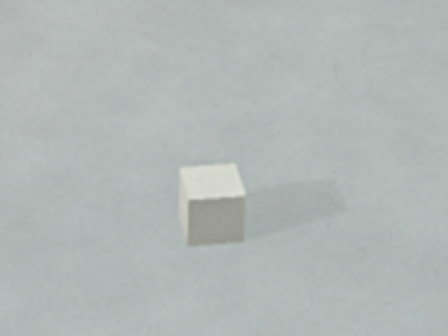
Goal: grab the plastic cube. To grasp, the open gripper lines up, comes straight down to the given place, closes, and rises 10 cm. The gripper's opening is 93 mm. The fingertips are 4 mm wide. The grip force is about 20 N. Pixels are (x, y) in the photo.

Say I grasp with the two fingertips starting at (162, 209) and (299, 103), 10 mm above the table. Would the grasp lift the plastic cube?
No.
